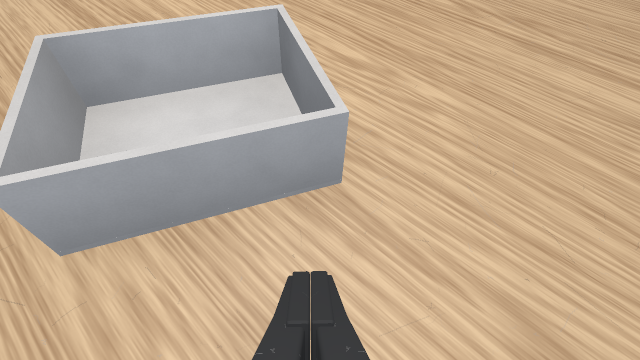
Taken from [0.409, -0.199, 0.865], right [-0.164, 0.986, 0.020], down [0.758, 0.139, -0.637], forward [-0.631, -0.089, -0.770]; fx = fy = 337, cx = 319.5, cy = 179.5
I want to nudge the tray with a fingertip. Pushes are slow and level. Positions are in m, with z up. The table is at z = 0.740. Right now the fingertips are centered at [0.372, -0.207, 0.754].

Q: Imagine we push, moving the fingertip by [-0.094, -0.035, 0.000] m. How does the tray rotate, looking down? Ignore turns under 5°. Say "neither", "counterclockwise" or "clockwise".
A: counterclockwise
